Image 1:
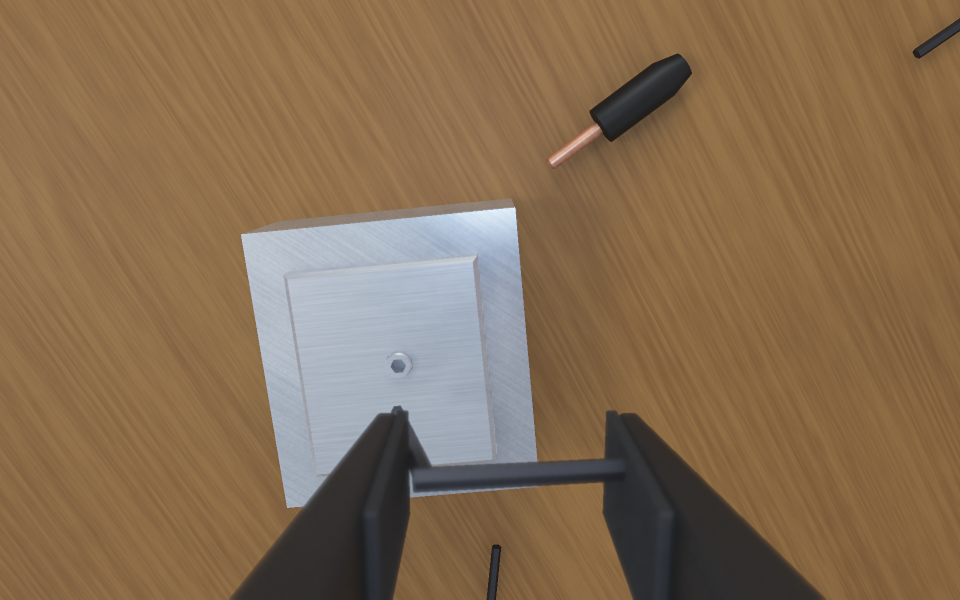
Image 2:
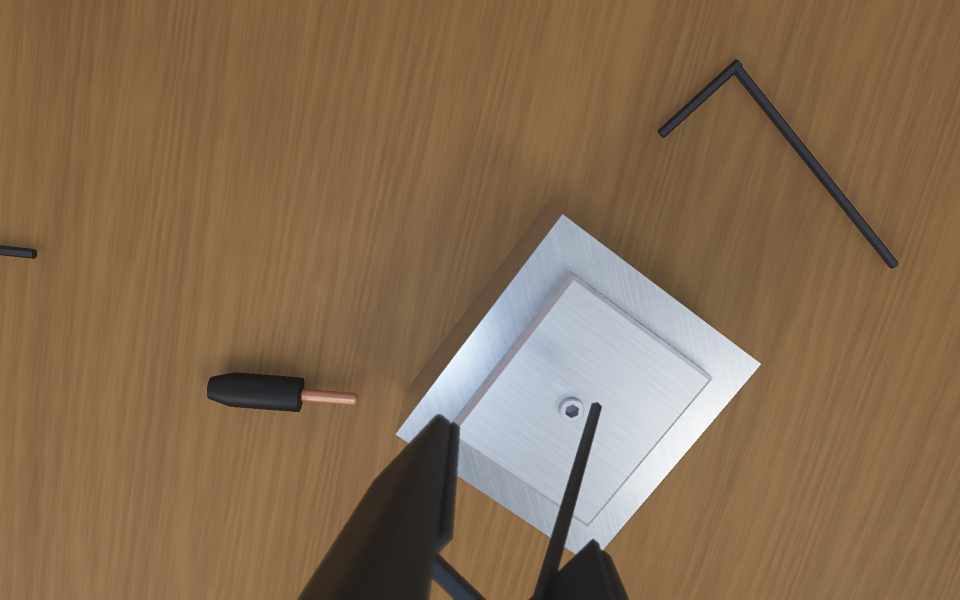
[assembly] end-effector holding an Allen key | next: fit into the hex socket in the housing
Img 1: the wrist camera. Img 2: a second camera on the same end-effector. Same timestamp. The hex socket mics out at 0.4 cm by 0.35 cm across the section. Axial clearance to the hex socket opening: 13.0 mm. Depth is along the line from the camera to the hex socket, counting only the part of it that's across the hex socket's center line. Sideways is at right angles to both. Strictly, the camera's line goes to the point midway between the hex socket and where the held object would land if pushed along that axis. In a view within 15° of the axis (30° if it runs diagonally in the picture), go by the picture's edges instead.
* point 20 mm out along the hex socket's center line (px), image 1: [387, 392]
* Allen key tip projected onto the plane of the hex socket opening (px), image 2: [587, 389]
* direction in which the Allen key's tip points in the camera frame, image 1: [-0.16, 0.05, 0.99]
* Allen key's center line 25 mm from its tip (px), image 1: [402, 423]
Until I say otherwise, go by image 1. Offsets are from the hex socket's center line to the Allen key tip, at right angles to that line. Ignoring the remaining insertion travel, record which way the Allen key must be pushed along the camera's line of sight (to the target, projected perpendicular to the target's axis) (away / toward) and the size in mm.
Toward, 6.2 mm
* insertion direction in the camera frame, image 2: [-0.03, -0.22, 0.98]
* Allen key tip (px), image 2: [596, 407]
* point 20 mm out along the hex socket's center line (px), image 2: [584, 442]
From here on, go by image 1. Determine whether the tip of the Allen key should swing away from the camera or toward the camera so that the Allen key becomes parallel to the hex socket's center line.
toward
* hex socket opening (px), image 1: [398, 366]
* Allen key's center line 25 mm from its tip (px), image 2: [582, 456]
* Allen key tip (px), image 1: [397, 411]
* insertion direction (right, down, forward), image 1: [0.01, -0.21, 0.98]
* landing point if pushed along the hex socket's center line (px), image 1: [403, 393]
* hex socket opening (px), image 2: [572, 411]
